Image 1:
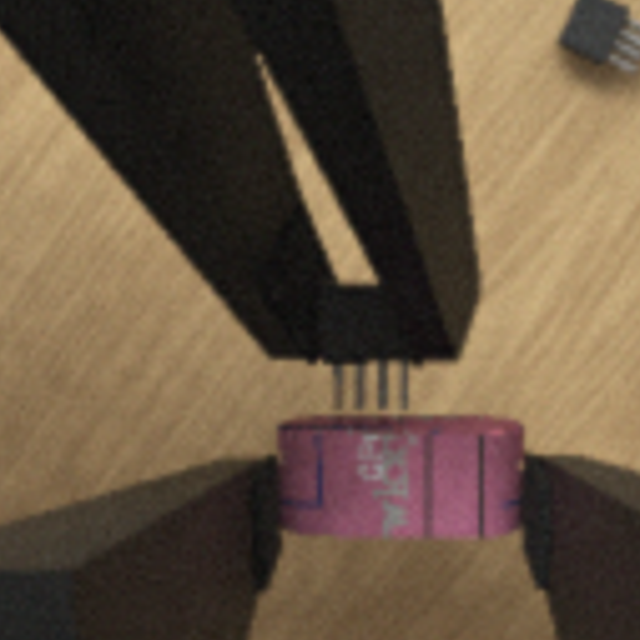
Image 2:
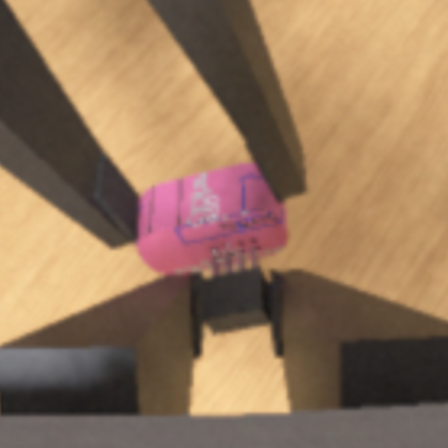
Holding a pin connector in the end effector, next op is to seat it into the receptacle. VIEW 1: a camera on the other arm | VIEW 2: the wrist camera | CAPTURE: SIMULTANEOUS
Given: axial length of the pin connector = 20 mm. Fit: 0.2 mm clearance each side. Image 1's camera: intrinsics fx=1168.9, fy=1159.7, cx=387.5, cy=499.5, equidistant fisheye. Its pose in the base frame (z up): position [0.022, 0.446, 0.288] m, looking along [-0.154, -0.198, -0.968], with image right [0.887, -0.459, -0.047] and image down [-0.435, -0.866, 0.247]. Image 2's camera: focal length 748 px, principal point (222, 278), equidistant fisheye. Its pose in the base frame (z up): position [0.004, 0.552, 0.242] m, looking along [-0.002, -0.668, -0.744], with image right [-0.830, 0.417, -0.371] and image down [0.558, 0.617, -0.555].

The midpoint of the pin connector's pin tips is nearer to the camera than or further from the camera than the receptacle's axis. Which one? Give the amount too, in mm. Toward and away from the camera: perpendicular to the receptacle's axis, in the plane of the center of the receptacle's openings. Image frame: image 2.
0.1 mm nearer

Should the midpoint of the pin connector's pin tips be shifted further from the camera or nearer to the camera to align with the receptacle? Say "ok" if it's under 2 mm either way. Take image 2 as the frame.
ok

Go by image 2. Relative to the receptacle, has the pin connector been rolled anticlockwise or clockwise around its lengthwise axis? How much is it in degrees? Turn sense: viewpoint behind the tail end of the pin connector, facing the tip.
Unclear from this view: somewhere between 17° clockwise and 11° anticlockwise. A closer look or another angle would help.

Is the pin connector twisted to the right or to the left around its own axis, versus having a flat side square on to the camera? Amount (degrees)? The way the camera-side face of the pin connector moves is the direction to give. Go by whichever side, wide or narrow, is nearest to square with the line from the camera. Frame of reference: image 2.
Can't tell exactly from this view: somewhere between 31° left and 2° left. A closer look or another angle would help.

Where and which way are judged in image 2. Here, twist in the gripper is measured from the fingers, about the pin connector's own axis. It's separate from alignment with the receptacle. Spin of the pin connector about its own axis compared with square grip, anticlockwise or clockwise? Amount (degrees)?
Hard to tell from this view: probably between 4° anticlockwise and 32° anticlockwise. I'd look again from closer, or from another side.
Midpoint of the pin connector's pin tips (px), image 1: (371, 407)
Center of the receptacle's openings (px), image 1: (371, 420)
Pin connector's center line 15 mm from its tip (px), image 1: (370, 315)
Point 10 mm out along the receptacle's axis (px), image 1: (370, 359)
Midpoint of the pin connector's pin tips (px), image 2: (235, 255)
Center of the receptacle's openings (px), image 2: (235, 249)
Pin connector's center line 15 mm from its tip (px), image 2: (236, 304)
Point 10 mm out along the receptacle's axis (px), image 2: (236, 281)
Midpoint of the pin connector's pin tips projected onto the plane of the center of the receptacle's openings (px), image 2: (235, 249)
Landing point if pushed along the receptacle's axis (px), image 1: (372, 420)
